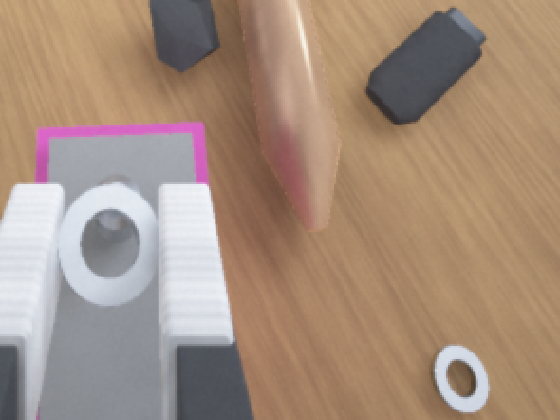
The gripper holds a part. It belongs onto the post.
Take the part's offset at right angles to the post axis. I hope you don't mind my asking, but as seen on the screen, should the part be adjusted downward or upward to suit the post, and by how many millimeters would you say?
Upward, 6 mm
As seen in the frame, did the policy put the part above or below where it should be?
Below
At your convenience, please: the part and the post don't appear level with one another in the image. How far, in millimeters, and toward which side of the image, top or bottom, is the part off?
Toward the bottom, 6 mm
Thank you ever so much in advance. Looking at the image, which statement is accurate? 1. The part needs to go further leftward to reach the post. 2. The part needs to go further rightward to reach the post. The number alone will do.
2
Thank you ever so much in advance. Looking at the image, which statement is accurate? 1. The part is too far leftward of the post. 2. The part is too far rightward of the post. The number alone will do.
1
